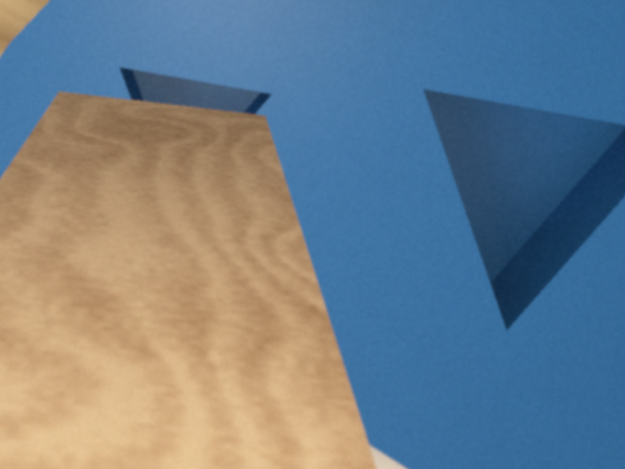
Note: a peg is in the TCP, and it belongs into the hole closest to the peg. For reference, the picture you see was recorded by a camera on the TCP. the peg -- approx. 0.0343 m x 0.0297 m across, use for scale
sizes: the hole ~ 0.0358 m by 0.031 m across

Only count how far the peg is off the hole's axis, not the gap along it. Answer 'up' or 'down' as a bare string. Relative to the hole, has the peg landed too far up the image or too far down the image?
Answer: up
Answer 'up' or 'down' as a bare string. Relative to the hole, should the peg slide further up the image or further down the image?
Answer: down
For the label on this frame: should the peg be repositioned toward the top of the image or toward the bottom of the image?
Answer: Bottom
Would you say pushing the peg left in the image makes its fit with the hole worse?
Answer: Yes
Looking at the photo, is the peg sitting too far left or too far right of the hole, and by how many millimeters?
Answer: Too far left, 3.6 mm
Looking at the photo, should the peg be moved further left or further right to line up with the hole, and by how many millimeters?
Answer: Further right, 3.6 mm
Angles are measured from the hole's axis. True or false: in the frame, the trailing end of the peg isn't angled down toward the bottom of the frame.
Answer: False
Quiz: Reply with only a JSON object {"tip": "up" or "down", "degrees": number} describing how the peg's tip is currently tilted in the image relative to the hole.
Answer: {"tip": "up", "degrees": 7}
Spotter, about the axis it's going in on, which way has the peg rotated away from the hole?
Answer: Counterclockwise
